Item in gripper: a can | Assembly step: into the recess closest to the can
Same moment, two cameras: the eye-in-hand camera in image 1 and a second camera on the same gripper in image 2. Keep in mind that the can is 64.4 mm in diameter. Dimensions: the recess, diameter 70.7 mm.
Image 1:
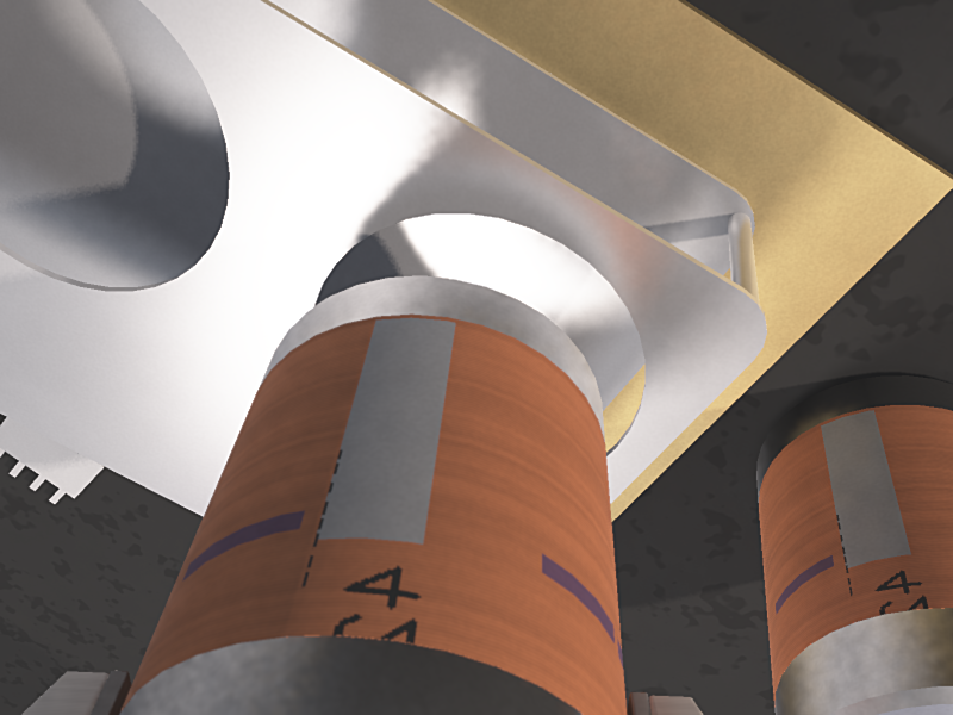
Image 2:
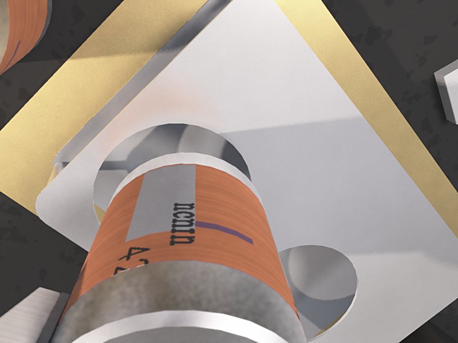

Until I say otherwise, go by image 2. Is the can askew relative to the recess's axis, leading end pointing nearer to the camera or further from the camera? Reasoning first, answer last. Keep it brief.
If it were straight, the can would be seen about 33° from end-on
It's seen about 29° from end-on
Its rear end leans 33 - 29 = 4° nearer to the camera, so its leading end points further from the camera
Answer: Further
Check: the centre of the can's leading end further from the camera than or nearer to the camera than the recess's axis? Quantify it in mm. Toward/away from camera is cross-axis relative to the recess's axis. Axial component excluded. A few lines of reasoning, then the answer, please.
Image 2: leading end at (187, 223), recess at (175, 198)
Image 1: leading end at (433, 414), recess at (472, 368)
Let g be the gap along the axis, d the offset away from image 2's camera, and s the offset to the right in image 2
s ≈ 3.1 mm
In image 2 it looks 11.1 mm out along the axis: 0.49 g + 0.87 d - 0.01 s = 11.1
In image 1 it looks 10.8 mm out along the axis: 0.62 g - 0.59 d + 0.52 s = 10.8
Solving: g = 17.6 mm, d = 2.9 mm
Answer: Further, 2.9 mm
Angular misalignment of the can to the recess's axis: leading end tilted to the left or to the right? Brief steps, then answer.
Leading end at (187, 223)
50 mm back along its center line: (184, 305)
If it were straight, that would be at (204, 309)
The difference has a component of 19.3 px to the left
At about 3.3 px/mm, that's 19.3 / 3.3 = 5.8 mm
Its rear end leans asin(5.8 / 50) = 7° that way, so its leading end points to the right
Answer: Right
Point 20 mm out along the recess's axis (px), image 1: (451, 430)
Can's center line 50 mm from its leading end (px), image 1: (397, 635)
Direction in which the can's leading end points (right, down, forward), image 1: [0.06, -0.59, 0.80]
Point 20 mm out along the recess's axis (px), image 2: (179, 222)
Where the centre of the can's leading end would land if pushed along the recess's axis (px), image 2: (183, 202)
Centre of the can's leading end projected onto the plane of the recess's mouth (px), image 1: (453, 361)
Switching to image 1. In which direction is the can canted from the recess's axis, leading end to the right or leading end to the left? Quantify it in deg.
Left, 8°
